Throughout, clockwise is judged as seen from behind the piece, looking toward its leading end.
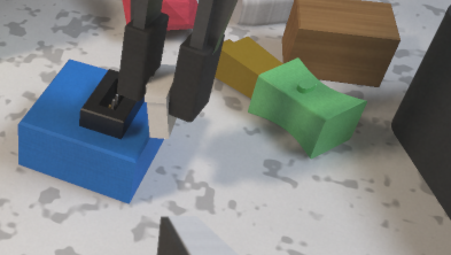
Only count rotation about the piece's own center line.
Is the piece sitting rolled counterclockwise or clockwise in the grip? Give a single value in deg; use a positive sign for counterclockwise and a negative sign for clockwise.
13
